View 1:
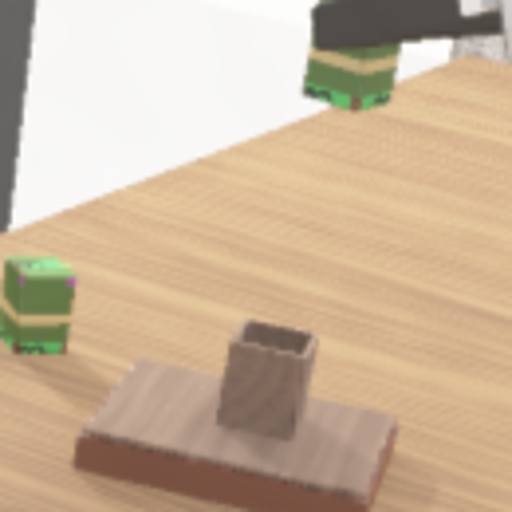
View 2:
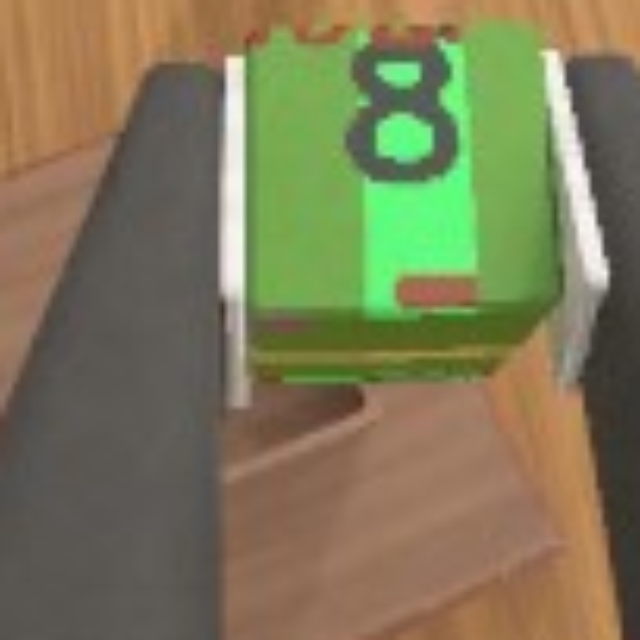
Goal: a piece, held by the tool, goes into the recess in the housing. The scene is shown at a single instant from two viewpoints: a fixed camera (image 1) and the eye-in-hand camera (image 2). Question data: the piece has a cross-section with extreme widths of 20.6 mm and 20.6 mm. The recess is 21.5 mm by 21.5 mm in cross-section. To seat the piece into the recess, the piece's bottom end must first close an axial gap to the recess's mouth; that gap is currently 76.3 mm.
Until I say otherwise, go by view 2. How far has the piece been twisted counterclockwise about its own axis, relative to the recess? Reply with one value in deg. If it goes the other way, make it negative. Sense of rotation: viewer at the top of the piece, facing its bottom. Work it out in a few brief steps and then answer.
Across its bottom, its midline runs from [257, 267] to [485, 261]
Matched to the recess, that would run from [267, 310] to [473, 219]
So it's rolled about 23° clockwise
=> -23
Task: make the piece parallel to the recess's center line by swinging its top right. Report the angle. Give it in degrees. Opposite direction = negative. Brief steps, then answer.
Bottom at [372, 265]
30 mm back along its center line: [402, 163]
If it were straight, that would be at [406, 162]
The difference has a component of 4.1 px left
At about 15.11 px/mm, that's 4.1 / 15.11 = 0.3 mm
Its top leans asin(0.3 / 30) = 1° that way, so its bottom points right
=> 1
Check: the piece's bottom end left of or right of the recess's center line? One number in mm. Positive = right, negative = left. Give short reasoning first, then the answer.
Bottom at [372, 265], recess at [262, 369]
Gap along the axis ≈ 76.3 mm
Pushed straight in, it lands at [328, 393]
Its miss has a component of 66.3 px right
Scale that way ≈ 7.55 px/mm
Offset = 66.3 / 7.55 = 8.8 mm
=> 8.8
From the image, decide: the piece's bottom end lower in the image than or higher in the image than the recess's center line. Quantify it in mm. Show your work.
Bottom at [372, 265], recess at [262, 369]
Gap along the axis ≈ 76.3 mm
Pushed straight in, it lands at [328, 393]
Its miss has a component of 24.6 px down in the image
Scale that way ≈ 7.14 px/mm
Offset = 24.6 / 7.14 = 3.4 mm
=> lower, 3.4 mm
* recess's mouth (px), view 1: [275, 337]
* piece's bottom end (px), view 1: [345, 100]
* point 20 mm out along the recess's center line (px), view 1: [286, 277]
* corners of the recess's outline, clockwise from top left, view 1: [249, 320], [314, 334], [302, 355], [236, 340]
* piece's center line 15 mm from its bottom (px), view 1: [354, 51]
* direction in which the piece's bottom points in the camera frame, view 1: [-0.12, 0.87, 0.47]
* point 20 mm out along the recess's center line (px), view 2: [263, 343]
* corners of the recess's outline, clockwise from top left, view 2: [156, 328], [303, 269], [369, 407], [219, 470]
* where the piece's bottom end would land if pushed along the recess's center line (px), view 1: [299, 335]
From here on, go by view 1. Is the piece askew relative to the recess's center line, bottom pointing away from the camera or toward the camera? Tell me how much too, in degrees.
away, 1°
